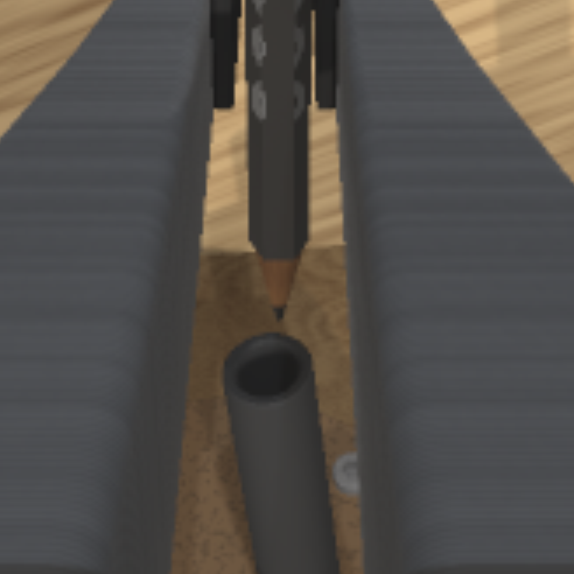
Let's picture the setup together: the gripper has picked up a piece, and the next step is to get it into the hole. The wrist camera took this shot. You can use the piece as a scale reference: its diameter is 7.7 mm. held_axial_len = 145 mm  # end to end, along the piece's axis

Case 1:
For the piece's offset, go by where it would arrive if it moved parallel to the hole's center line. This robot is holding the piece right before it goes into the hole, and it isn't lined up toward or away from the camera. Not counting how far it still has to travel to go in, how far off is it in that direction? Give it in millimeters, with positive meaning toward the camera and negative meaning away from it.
-4.6 mm
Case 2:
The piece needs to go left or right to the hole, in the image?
Left
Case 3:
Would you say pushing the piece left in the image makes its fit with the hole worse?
No
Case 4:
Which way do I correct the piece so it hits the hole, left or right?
left
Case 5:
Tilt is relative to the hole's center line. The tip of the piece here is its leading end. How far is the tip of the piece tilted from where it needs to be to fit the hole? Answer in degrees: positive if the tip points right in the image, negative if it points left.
-6°
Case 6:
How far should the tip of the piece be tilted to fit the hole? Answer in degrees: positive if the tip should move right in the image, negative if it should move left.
+6°
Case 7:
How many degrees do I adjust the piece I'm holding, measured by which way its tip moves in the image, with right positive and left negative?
6°
